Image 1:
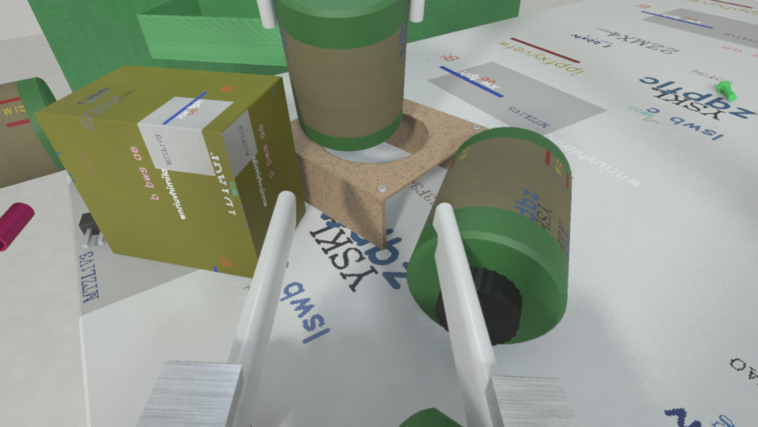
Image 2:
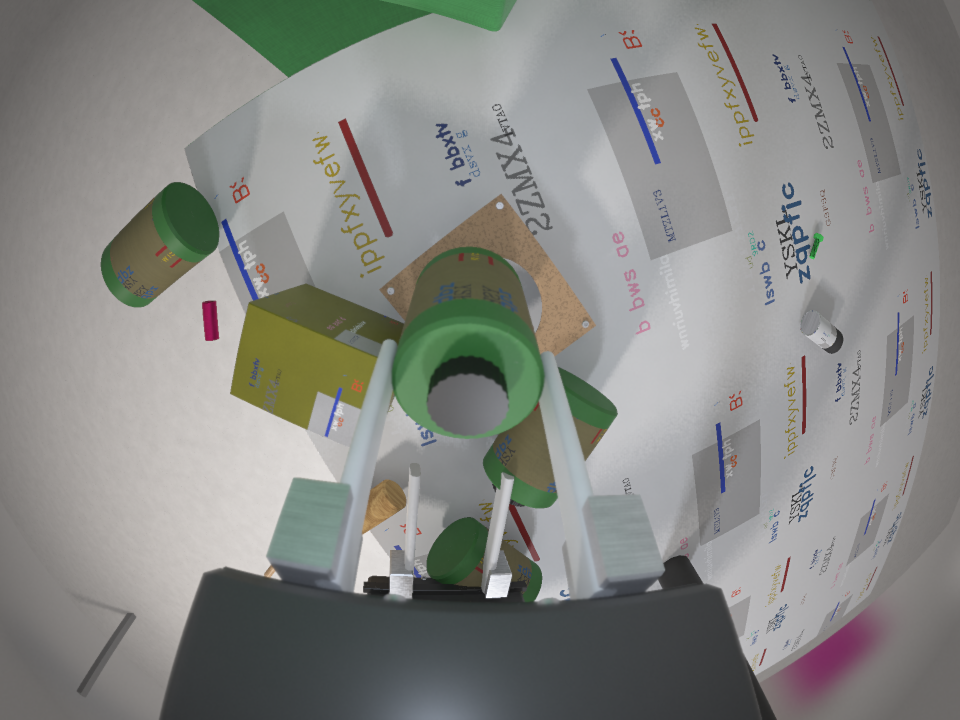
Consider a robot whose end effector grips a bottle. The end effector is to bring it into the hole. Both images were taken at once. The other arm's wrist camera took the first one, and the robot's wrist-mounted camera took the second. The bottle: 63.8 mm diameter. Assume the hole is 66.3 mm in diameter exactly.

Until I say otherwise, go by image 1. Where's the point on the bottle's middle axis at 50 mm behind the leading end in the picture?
(345, 43)
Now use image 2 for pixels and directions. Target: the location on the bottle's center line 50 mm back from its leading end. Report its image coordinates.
(468, 340)
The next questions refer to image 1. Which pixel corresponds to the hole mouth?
(374, 132)
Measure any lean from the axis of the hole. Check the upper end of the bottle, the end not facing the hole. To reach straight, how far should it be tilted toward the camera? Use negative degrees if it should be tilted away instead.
-17°
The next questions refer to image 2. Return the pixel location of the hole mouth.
(489, 309)
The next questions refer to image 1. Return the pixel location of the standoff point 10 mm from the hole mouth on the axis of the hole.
(374, 117)
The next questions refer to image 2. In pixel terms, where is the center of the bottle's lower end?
(468, 296)
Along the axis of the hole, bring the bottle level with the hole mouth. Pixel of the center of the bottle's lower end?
(468, 294)
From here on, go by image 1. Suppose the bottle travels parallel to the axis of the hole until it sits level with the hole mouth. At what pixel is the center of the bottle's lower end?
(351, 127)
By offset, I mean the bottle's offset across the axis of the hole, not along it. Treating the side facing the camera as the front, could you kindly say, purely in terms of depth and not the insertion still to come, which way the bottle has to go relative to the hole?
Toward the front
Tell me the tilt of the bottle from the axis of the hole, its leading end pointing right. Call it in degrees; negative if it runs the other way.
-1
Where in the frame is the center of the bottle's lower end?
(350, 114)
